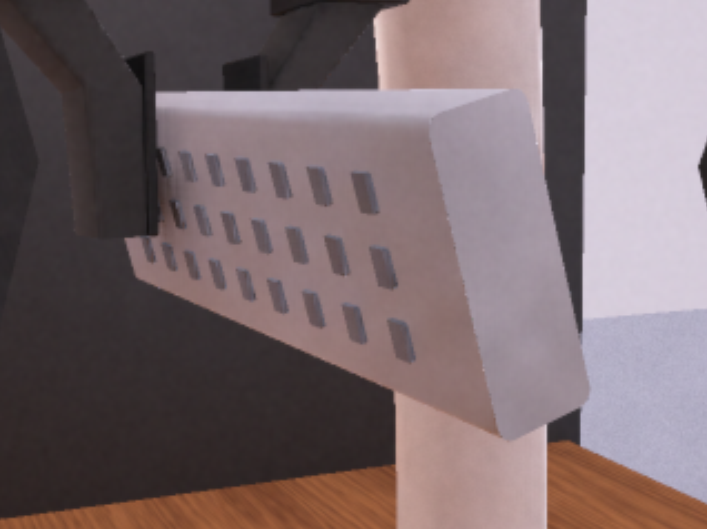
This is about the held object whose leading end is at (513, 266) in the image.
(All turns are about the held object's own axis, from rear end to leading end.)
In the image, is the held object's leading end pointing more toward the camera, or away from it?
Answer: Toward
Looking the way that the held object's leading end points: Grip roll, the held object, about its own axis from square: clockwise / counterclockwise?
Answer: Clockwise
